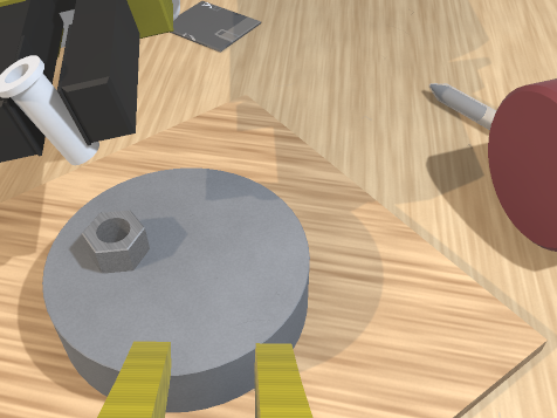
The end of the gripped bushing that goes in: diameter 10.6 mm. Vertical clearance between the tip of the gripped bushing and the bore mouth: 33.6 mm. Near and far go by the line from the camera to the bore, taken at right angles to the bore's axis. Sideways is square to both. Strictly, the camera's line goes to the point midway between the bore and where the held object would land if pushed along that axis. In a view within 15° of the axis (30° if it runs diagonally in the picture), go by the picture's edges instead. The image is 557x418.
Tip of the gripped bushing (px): (84, 152)
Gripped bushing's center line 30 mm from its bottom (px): (17, 74)
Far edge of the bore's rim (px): (109, 218)
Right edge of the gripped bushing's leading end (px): (99, 142)
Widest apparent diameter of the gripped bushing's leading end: 36 px
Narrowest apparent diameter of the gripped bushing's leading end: 18 px
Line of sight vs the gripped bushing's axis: 61.1°
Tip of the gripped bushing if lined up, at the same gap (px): (90, 153)
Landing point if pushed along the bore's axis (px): (107, 228)
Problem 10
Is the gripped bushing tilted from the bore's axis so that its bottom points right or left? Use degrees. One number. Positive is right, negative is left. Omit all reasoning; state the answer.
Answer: 20.8
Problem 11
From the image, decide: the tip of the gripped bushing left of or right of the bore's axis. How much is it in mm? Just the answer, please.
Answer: Left, 1.8 mm
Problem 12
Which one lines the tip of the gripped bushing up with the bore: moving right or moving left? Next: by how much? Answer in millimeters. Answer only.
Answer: Right, 1.8 mm
